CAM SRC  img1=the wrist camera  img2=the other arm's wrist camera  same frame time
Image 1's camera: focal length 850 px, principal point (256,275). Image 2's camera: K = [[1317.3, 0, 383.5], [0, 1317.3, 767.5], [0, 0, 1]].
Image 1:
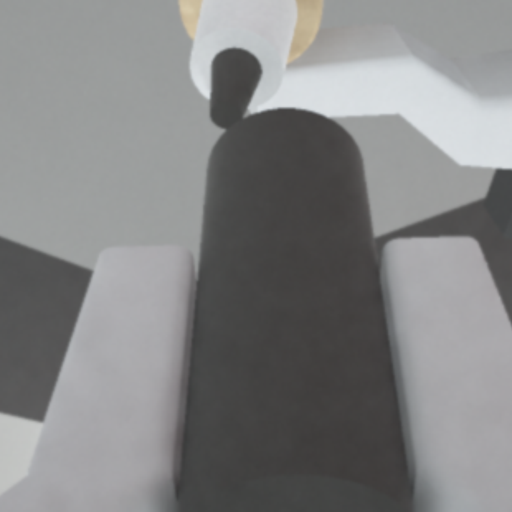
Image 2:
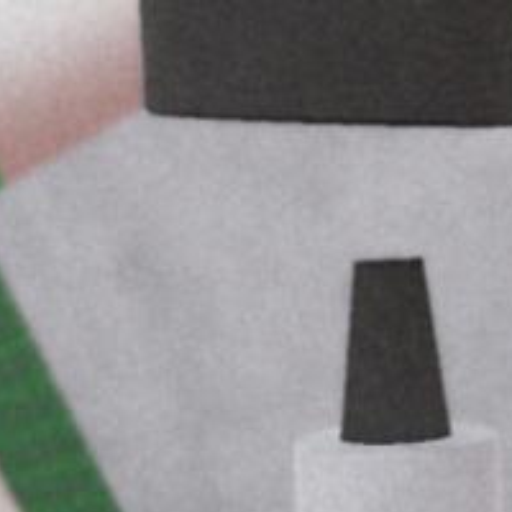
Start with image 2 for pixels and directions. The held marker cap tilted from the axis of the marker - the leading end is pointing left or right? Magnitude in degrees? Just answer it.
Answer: Left, 4 degrees
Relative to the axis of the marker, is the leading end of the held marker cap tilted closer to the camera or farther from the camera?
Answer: Farther
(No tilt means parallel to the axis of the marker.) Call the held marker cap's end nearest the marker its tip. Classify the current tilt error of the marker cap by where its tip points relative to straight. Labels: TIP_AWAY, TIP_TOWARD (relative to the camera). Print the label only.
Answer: TIP_AWAY
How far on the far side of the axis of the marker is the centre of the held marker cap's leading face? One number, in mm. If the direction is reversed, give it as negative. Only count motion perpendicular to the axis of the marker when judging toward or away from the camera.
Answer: -8
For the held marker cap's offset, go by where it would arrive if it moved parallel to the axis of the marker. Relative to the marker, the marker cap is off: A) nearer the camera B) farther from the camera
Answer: A
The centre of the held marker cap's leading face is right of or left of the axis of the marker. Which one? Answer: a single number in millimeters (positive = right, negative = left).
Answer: -2
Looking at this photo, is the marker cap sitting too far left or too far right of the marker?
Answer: It's sitting too far left.
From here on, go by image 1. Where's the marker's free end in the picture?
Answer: (226,116)
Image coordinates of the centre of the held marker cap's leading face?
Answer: (285,174)
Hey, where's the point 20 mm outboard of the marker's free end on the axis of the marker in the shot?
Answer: (199,236)
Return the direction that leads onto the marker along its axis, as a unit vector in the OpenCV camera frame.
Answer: [0.11, -0.72, 0.68]
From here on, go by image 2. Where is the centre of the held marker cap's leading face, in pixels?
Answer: (334,120)
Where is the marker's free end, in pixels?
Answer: (388,258)
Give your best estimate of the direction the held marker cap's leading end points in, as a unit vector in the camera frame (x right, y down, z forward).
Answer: [-0.03, 0.89, 0.46]
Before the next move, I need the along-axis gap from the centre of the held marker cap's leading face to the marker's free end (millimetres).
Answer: 6 mm
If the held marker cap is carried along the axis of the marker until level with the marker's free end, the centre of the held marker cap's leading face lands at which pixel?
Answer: (342,262)
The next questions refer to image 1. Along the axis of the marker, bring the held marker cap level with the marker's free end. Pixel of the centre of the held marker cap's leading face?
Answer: (289,139)
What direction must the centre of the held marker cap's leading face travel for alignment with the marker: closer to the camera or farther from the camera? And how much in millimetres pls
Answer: Closer, 2 mm
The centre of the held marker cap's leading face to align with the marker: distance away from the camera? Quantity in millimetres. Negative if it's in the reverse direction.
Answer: -2
